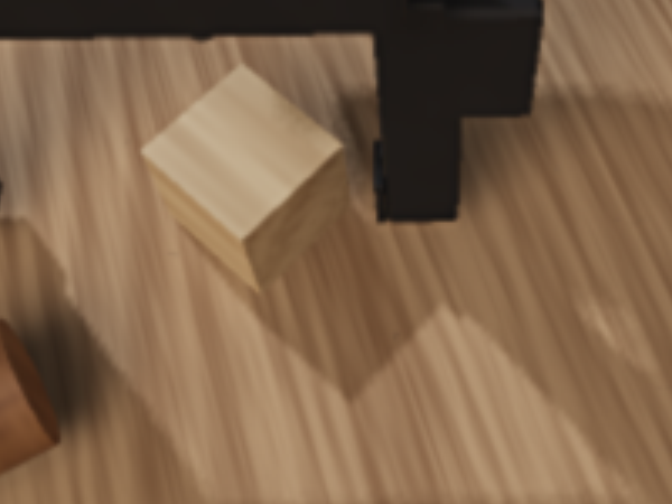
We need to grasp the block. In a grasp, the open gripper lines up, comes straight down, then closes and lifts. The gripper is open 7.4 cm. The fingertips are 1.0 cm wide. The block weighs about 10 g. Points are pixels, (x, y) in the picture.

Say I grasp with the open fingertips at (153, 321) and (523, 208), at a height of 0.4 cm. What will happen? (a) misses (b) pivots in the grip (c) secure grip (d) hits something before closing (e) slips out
e
